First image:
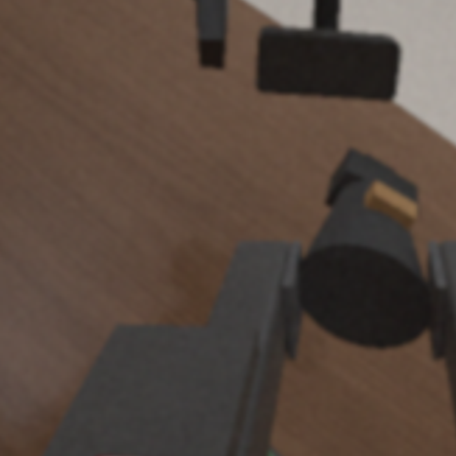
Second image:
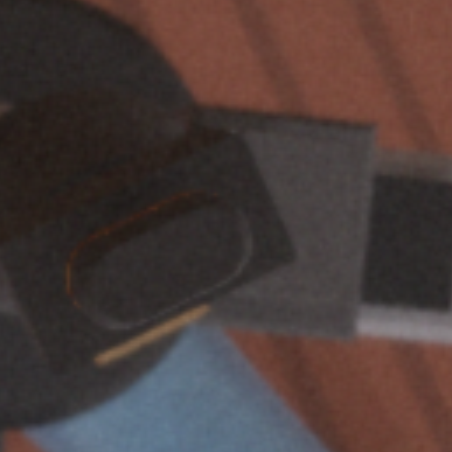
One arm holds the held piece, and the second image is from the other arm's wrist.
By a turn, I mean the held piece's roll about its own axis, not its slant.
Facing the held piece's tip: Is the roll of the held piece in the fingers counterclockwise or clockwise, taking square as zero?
counterclockwise
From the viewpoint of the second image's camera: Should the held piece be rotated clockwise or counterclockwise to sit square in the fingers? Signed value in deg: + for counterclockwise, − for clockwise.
-32
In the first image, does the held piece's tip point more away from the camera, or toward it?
away
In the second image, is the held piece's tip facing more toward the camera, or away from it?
toward
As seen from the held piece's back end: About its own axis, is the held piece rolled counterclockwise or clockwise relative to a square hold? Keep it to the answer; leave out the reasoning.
clockwise
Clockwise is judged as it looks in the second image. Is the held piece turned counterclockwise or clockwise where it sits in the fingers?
counterclockwise
